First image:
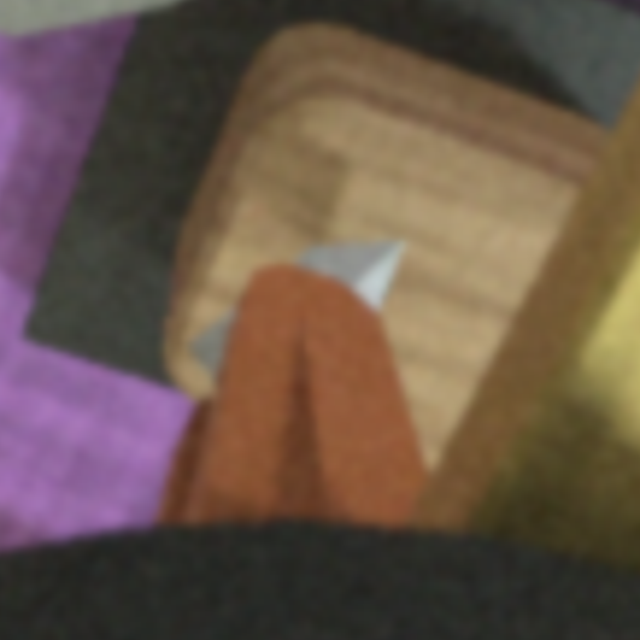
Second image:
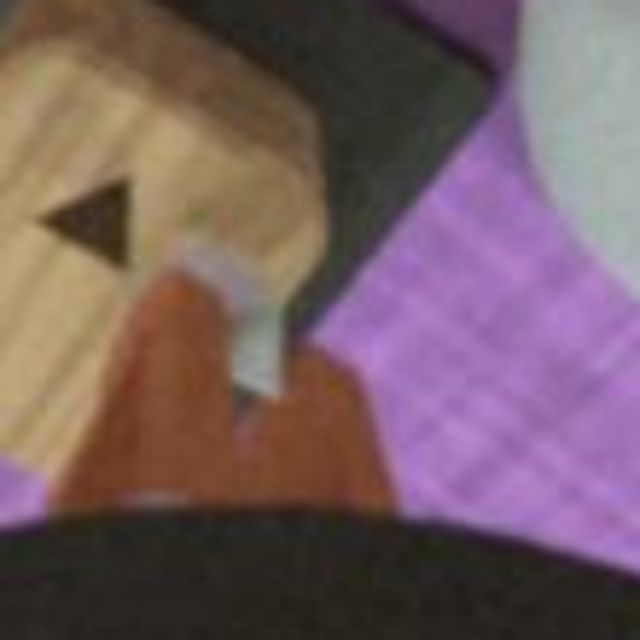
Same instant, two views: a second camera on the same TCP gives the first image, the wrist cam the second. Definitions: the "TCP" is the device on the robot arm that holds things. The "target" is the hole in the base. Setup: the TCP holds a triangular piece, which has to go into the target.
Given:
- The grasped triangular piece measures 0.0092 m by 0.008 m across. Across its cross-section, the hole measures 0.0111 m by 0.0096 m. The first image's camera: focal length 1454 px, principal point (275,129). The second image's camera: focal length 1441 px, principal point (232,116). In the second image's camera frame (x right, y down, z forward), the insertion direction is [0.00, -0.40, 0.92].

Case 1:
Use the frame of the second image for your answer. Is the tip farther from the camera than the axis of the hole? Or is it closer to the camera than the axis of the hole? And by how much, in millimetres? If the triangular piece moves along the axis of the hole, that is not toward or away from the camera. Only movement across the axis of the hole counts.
2.6 mm farther
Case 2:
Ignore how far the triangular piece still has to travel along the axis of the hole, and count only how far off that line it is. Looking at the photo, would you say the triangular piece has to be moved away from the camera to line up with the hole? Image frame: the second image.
No
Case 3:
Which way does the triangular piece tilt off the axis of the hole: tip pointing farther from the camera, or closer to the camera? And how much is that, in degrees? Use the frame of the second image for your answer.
22° farther
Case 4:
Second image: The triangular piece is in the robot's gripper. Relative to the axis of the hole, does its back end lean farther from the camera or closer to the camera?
Closer
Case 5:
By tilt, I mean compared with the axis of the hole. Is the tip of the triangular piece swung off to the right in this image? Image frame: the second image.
No.
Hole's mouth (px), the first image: (339,314)
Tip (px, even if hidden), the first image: (364,269)
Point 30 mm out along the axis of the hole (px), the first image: (354,511)
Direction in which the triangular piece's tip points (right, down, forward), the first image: [0.38, -0.21, 0.90]
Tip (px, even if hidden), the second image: (175,287)
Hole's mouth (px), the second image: (97,223)
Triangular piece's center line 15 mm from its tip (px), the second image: (212,317)
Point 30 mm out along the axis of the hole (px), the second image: (63,405)
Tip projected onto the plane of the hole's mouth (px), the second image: (177,257)
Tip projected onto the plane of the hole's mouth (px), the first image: (361,239)
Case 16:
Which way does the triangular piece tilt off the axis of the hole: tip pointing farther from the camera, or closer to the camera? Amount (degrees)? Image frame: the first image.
Unclear from this view: probably between 6° farther and 35° farther. A closer look or another angle would help.
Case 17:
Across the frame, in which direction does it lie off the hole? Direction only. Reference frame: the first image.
right
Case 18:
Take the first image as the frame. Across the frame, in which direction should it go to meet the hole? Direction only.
left
